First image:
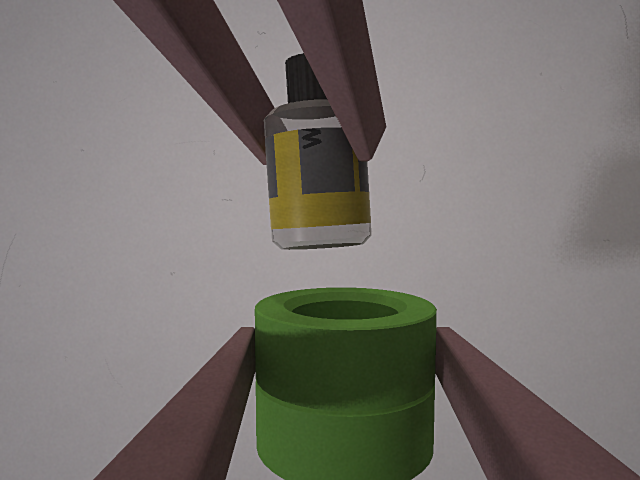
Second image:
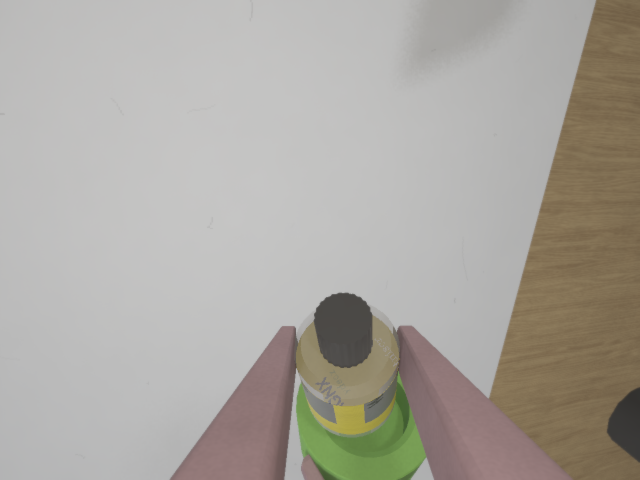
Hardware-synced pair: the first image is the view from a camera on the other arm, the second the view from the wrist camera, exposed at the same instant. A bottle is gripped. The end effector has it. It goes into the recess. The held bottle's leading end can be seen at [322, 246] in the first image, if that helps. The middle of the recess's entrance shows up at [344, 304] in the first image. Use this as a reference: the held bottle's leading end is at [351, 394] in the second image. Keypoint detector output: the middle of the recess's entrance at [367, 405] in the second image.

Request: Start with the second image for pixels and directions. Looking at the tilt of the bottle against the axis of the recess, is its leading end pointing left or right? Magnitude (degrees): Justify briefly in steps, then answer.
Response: Leading end at [351, 394]
30 mm back along its center line: [346, 349]
If it were straight, that would be at [357, 350]
The difference has a component of 10.9 px left
At about 4.27 px/mm, that's 10.9 / 4.27 = 2.6 mm
Its rear end leans asin(2.6 / 30) = 5° that way, so its leading end points right
=> 5 degrees right
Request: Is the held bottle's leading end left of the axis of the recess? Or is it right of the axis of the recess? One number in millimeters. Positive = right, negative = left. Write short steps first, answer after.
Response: Leading end at [351, 394], recess at [367, 405]
Gap along the axis ≈ 14.2 mm
Pushed straight in, it lands at [349, 410]
Its miss has a component of 17.3 px left
Scale that way ≈ 3.28 px/mm
Offset = 17.3 / 3.28 = 5.3 mm
=> -5.3
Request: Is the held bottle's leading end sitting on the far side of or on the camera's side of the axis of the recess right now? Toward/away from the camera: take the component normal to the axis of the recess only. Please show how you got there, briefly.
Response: The second image: leading end at [351, 394], recess at [367, 405]
The first image: leading end at [322, 246], recess at [344, 304]
Let g be the gap along the axis, d the offset away from the second image's camera, and s the offset to the right in the second image
s ≈ -5.3 mm
In the second image it looks 1.7 mm out along the axis: 0.32 g + 0.95 d + 0.05 s = 1.7
In the first image it looks 14.2 mm out along the axis: 0.98 g + 0.16 d - 0.15 s = 14.2
Solving: g = 14.1 mm, d = -2.7 mm
=> Camera's side
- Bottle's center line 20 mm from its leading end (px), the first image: [317, 165]
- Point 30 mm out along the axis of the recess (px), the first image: [345, 182]
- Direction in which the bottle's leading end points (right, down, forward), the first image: [0.06, 1.00, 0.04]
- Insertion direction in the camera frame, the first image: [0.00, 1.00, 0.09]
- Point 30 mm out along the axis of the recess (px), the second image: [376, 367]
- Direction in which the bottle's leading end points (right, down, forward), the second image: [0.09, 0.60, 0.79]
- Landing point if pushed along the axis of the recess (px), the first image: [322, 302]
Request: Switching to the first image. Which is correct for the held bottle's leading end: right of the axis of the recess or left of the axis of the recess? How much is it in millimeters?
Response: 5.7 mm left
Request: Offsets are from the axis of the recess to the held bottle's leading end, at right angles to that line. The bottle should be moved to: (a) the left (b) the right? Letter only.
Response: b
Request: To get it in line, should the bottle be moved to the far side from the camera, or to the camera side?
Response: To the camera side, 1.8 mm.
